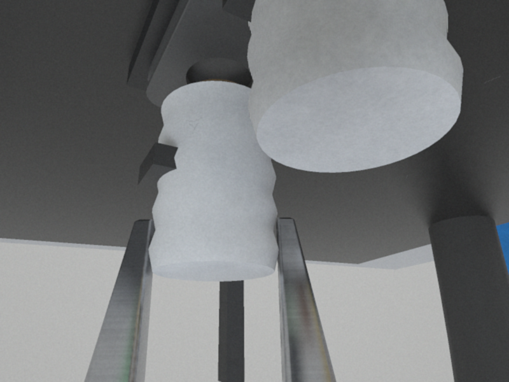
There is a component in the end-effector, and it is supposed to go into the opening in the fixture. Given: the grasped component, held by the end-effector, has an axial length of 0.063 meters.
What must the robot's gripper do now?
Move the component 2 mm farther from the camera. Then slide it straight in.
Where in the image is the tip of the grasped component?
[218, 99]
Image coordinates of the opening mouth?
[219, 81]
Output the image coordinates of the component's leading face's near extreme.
[218, 79]
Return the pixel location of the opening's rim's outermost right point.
[252, 82]
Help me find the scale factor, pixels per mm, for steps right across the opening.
2.6
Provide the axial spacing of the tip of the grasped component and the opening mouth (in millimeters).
10 mm
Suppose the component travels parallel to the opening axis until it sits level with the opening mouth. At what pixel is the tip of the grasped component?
[218, 77]
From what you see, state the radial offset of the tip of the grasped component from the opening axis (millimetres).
2 mm
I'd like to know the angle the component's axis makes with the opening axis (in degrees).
0 deg
